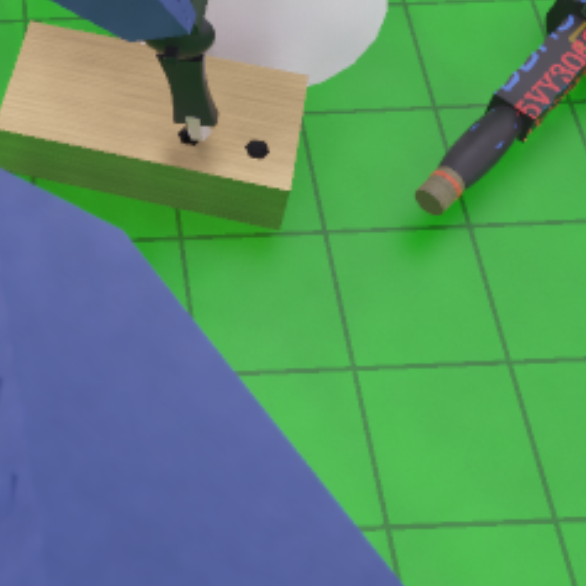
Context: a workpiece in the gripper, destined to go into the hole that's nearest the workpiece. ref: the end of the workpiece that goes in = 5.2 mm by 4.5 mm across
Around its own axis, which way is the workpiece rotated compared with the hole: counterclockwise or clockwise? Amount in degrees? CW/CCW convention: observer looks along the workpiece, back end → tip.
Unclear from this view: somewhere between 13° clockwise and 16° counterclockwise. A closer look or another angle would help.
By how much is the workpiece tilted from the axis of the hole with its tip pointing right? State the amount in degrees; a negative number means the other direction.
+12
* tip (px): (199, 131)
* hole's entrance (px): (190, 135)
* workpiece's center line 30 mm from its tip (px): (179, 47)
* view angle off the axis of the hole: 34°
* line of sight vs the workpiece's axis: 34°
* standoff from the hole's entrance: 2 mm
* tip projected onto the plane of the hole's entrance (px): (198, 137)
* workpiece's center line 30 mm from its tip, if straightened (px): (212, 44)
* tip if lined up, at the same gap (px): (190, 129)
